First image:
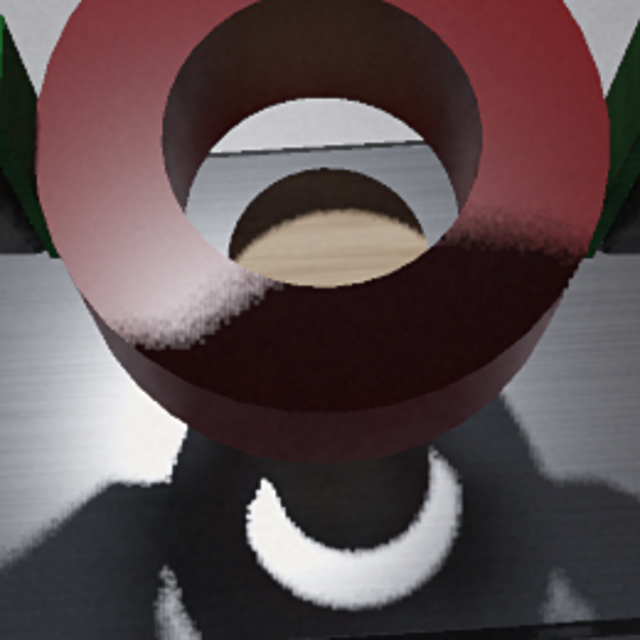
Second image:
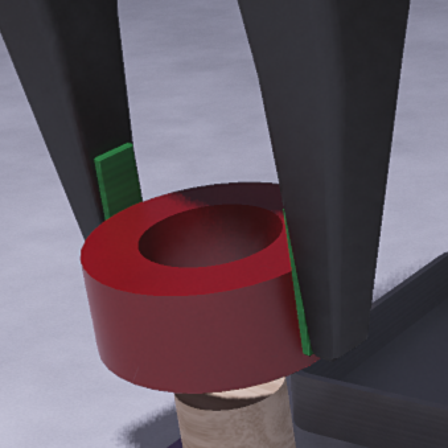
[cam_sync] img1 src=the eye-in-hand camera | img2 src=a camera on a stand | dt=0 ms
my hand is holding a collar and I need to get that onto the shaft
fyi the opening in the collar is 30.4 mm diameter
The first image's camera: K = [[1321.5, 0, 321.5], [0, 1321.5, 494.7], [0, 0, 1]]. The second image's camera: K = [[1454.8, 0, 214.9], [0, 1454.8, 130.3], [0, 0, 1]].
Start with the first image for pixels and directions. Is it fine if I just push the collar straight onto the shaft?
Yes. It's lined up and straight, so push it straight on.
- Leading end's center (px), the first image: [321, 224]
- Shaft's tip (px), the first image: [328, 262]
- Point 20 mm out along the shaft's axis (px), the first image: [329, 193]
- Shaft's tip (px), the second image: [228, 380]
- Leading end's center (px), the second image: [224, 326]
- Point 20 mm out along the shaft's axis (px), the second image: [215, 297]
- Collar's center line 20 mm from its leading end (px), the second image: [211, 241]
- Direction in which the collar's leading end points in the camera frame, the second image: [0.14, 0.93, 0.34]
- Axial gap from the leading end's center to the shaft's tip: 13 mm
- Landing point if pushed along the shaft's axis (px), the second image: [233, 379]
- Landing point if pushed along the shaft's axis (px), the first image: [321, 267]
